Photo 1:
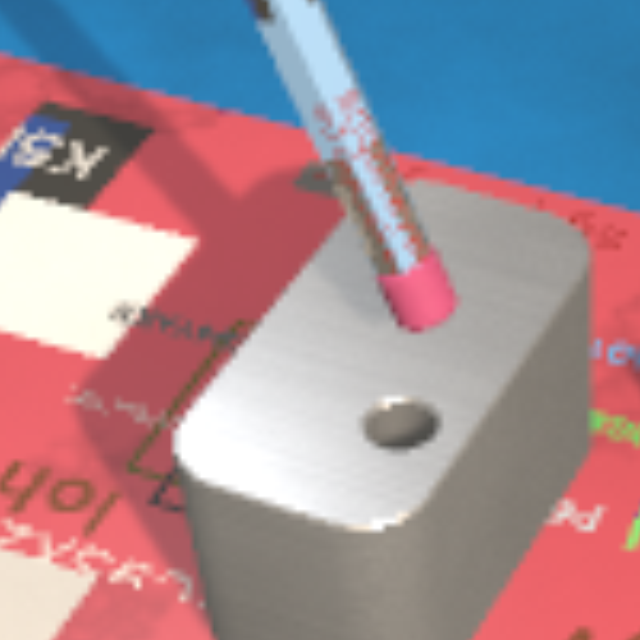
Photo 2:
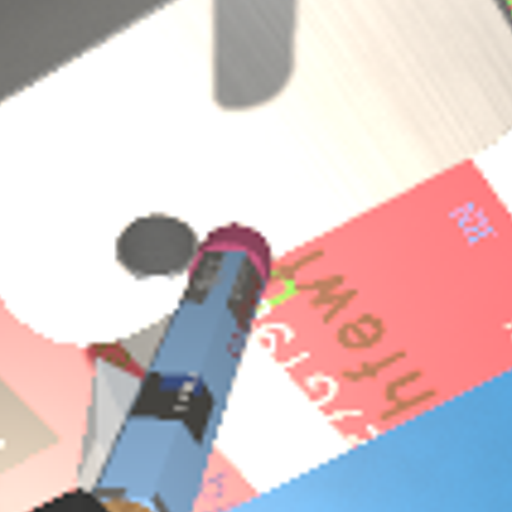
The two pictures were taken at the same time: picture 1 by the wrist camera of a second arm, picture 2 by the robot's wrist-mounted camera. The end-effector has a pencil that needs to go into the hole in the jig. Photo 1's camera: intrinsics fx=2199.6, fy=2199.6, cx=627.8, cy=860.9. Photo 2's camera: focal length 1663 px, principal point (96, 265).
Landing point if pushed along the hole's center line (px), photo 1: (434, 373)
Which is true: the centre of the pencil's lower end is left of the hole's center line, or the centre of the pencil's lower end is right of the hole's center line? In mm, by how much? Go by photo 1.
6 mm right
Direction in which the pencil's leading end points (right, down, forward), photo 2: [0.20, -0.32, 0.93]
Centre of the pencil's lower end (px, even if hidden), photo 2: (236, 257)
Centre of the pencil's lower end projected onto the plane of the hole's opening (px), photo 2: (231, 207)
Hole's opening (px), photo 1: (401, 423)
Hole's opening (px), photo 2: (157, 248)
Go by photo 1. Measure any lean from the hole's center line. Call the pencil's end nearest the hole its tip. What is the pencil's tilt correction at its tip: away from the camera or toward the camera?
The tip needs 11° away from the camera.
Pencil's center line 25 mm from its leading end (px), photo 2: (210, 324)
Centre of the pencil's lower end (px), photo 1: (429, 316)
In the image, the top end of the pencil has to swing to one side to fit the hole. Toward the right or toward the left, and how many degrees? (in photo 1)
Toward the right, 18°
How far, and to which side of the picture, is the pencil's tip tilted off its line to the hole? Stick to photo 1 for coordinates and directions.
18° to the right
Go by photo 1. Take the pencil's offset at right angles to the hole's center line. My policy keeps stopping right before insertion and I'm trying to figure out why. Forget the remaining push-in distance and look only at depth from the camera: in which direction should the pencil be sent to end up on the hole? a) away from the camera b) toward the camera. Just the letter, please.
b
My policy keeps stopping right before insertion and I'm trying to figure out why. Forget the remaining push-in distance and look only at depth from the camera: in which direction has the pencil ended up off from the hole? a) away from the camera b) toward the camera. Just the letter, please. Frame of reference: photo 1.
a
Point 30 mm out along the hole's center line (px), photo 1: (385, 265)
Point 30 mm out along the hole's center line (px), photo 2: (164, 391)
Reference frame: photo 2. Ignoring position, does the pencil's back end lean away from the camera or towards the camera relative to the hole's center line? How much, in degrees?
19° towards
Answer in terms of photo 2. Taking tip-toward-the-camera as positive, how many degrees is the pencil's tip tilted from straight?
-19 degrees
